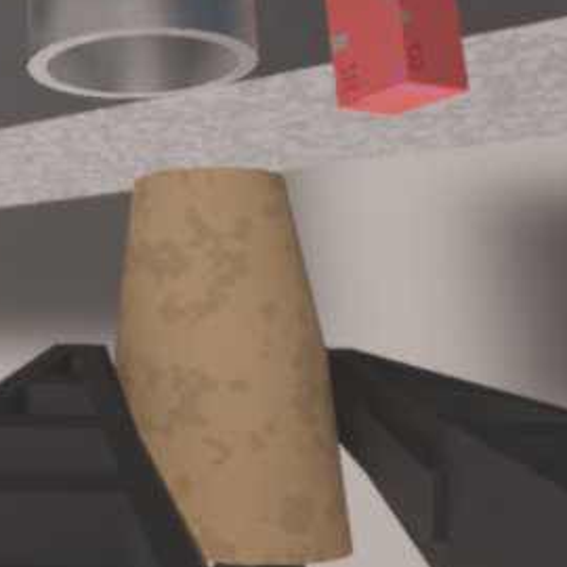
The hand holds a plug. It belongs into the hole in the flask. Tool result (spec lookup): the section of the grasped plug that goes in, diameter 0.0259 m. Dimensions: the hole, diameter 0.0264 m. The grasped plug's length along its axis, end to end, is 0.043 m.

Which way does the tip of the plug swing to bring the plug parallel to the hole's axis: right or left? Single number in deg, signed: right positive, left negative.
0
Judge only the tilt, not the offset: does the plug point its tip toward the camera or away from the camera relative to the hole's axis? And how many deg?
0°
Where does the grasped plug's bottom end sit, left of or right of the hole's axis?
Right
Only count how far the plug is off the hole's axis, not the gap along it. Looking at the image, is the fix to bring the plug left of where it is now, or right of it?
The fix is to bring it left.
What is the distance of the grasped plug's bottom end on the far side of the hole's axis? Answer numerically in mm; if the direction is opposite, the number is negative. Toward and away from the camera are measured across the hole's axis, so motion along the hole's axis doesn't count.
2.0
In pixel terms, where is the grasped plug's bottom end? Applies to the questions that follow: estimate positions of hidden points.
[207, 181]
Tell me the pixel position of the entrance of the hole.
[140, 67]
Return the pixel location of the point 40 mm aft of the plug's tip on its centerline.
[228, 510]
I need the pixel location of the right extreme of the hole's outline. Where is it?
[239, 62]
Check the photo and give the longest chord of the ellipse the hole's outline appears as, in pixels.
193 px
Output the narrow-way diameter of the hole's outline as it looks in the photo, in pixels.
58 px
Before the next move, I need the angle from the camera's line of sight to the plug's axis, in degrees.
79°
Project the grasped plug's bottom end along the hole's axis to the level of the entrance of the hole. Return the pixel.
[200, 68]
